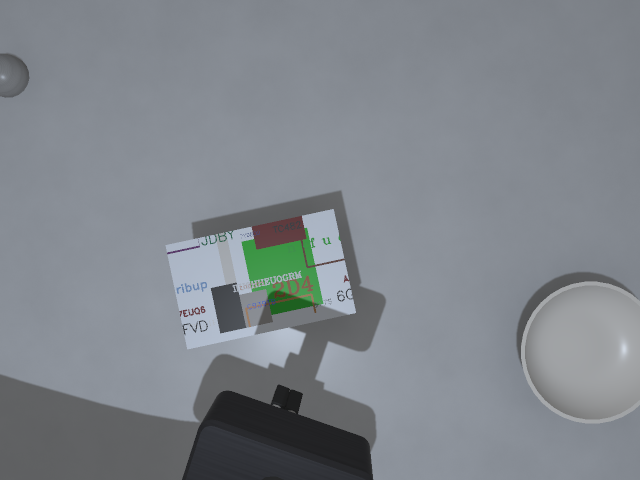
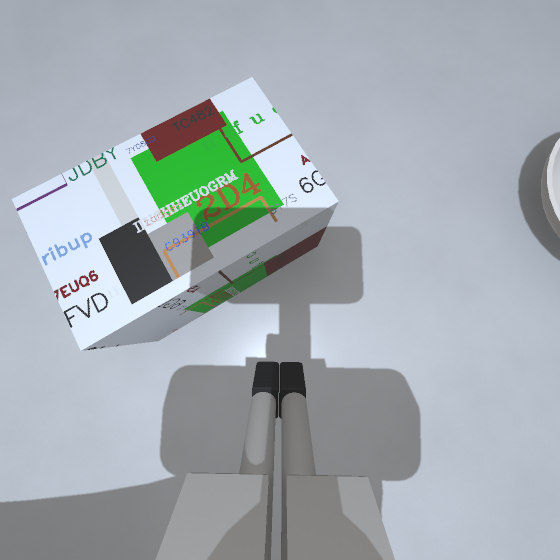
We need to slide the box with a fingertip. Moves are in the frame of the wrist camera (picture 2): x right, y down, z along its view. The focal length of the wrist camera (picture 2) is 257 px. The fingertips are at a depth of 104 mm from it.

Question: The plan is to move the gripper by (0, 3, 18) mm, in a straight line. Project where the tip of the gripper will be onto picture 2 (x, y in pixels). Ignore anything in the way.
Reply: (279, 368)

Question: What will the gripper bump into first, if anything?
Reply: Nothing
